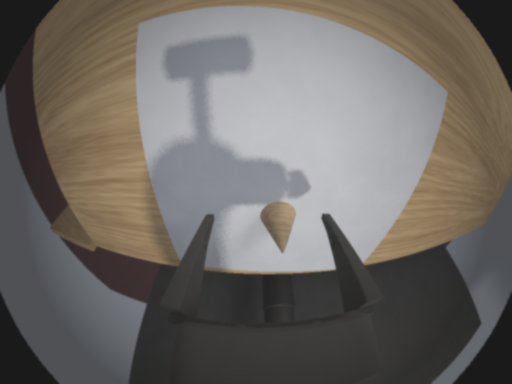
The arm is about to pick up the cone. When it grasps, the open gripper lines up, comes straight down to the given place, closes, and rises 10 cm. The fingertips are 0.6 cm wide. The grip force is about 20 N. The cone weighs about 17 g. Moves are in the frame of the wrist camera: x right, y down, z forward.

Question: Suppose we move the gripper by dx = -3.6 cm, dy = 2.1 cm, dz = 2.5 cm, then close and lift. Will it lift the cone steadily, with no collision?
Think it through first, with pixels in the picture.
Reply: Open fingertips: [188, 230] and [278, 232]
Their height above the table: 3.2 cm
Way in: a finger hits the cone at [282, 246].
Answer: No.
